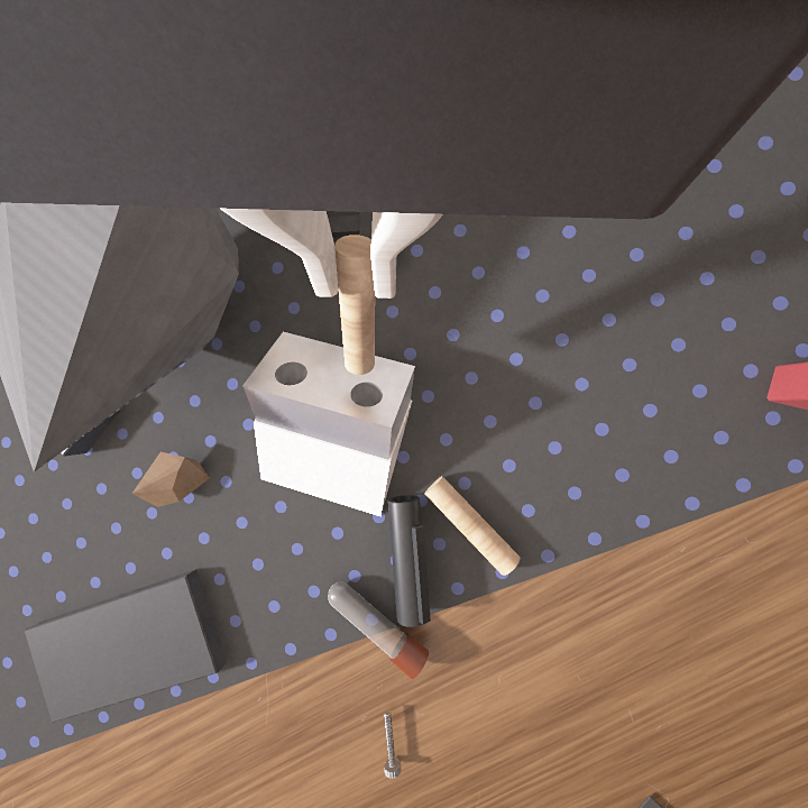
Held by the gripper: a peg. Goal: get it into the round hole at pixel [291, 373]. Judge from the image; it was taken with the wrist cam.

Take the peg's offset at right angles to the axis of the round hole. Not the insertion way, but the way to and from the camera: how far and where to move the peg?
8.3 mm farther from the camera

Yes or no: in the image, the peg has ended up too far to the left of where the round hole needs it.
No

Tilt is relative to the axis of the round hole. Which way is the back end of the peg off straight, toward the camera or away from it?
Toward the camera, by 2°.
